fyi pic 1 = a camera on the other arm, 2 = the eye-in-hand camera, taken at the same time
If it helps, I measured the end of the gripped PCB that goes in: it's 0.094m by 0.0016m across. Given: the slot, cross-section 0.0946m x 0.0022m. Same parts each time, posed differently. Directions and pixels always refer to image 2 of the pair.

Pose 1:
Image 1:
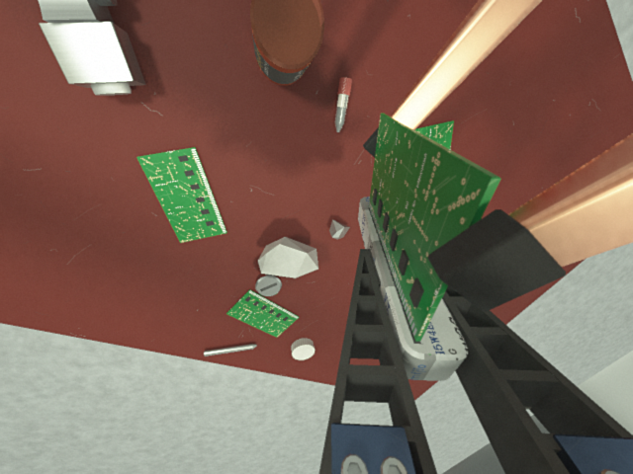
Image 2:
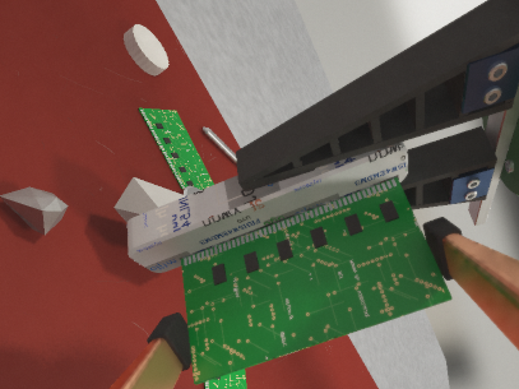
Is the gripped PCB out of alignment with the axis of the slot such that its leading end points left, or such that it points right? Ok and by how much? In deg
0 deg
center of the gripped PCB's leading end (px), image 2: (285, 220)

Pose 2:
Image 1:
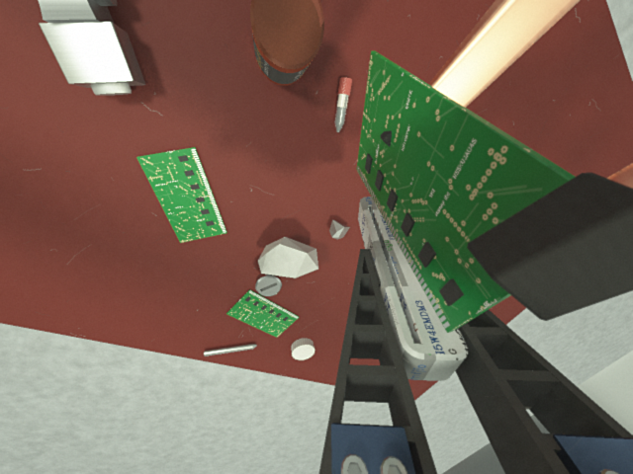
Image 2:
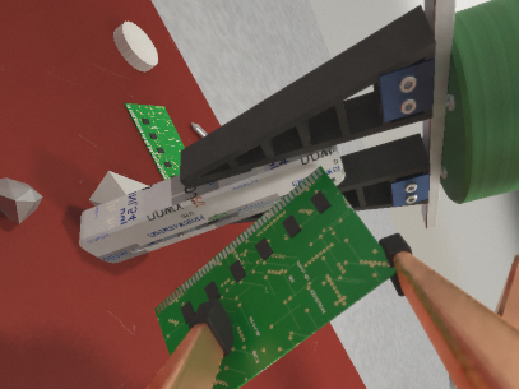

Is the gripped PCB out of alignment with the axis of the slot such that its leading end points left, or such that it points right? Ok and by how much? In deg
14 deg left
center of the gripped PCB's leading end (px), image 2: (232, 242)

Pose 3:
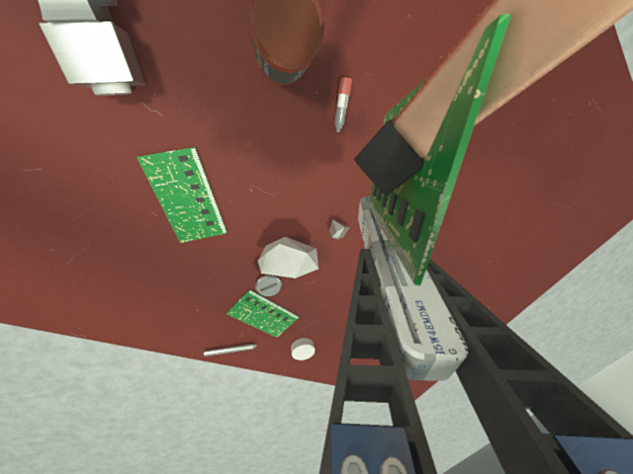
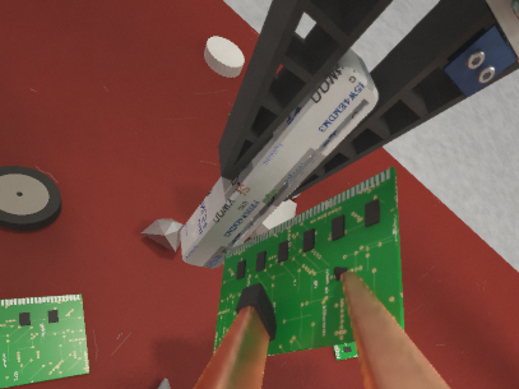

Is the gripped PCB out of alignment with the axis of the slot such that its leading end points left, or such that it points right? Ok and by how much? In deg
15 deg right
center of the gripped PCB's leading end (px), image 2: (292, 218)

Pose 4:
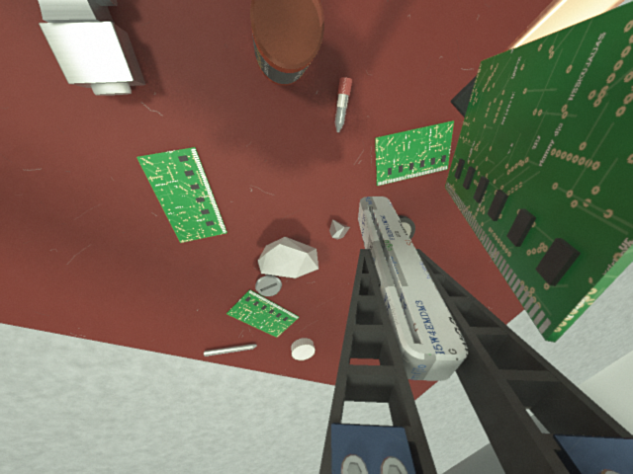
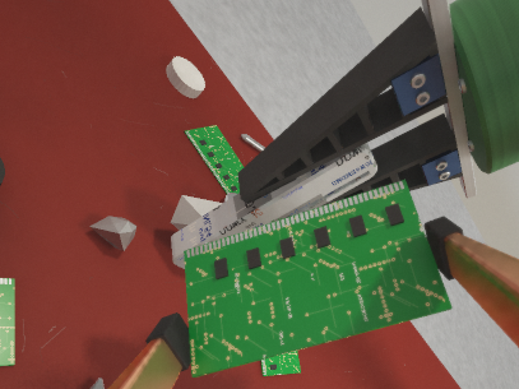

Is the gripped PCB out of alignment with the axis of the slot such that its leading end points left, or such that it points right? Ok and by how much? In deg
3 deg right
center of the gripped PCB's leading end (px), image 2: (289, 217)

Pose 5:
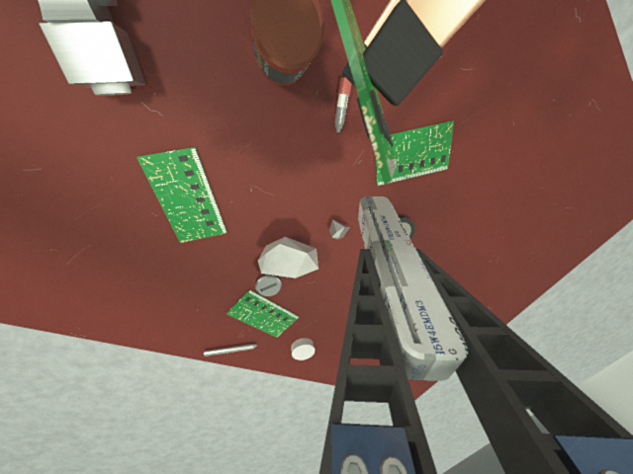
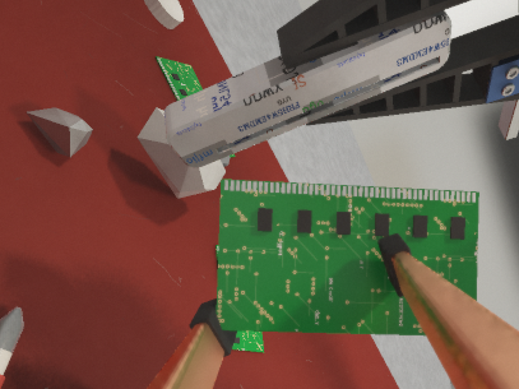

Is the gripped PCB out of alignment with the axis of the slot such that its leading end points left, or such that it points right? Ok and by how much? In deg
22 deg right
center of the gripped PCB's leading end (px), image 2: (352, 186)
